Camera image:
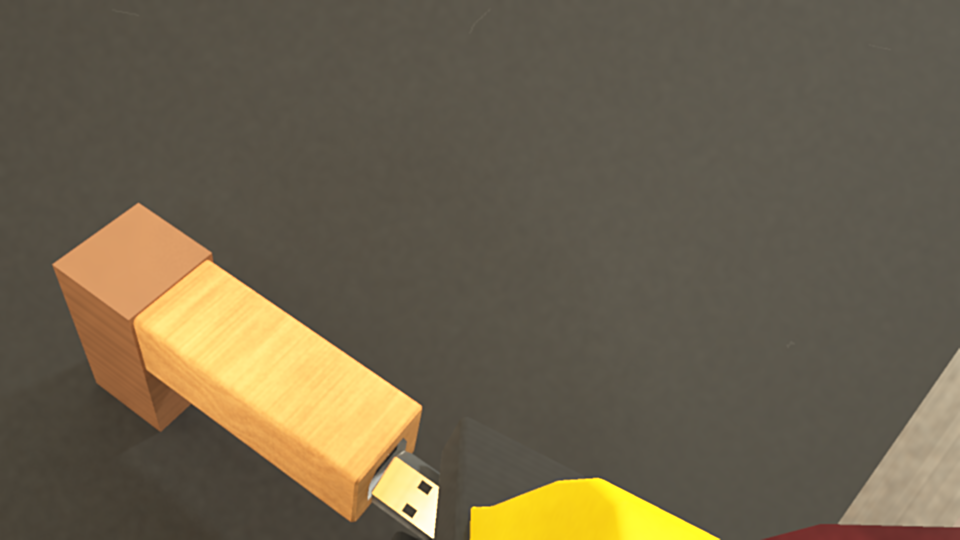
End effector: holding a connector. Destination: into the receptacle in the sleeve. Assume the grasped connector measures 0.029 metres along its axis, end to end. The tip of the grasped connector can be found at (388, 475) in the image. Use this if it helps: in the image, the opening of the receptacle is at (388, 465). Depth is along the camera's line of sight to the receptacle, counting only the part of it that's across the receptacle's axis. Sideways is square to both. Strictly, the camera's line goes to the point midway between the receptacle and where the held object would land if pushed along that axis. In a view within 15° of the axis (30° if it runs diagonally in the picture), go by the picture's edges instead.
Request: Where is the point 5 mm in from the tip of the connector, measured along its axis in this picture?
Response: (418, 496)
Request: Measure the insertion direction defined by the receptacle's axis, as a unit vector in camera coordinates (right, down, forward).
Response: [-0.82, -0.51, 0.25]
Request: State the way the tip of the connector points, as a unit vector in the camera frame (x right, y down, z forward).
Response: [-0.82, -0.51, 0.25]
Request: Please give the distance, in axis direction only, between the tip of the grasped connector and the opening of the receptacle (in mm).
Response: 2
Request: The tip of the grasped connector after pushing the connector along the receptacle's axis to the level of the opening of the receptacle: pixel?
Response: (377, 467)
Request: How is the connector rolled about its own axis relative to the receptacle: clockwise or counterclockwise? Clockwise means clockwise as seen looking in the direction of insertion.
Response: counterclockwise
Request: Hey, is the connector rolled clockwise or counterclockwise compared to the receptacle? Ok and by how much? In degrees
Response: 27° counterclockwise
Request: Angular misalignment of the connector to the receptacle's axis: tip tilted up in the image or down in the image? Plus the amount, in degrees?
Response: 0°
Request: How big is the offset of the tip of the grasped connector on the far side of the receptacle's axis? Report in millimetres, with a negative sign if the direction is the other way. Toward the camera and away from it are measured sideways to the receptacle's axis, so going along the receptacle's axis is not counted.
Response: -5
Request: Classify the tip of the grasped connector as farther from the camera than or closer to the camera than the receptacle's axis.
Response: closer
